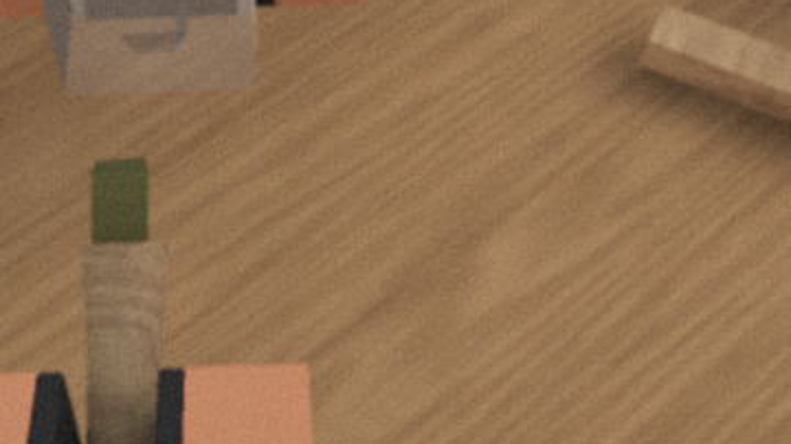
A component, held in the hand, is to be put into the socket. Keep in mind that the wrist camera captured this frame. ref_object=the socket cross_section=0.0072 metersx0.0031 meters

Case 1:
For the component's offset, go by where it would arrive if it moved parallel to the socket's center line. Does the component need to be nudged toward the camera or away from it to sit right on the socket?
Toward it

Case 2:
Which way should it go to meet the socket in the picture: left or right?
Right

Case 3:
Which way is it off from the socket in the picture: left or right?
Left

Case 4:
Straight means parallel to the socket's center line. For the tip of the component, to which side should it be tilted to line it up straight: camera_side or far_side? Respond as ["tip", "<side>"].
["tip", "far_side"]

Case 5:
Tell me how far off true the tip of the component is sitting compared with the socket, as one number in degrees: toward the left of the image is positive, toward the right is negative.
4°

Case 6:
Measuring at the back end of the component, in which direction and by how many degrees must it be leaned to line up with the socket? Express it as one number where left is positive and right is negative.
+4°
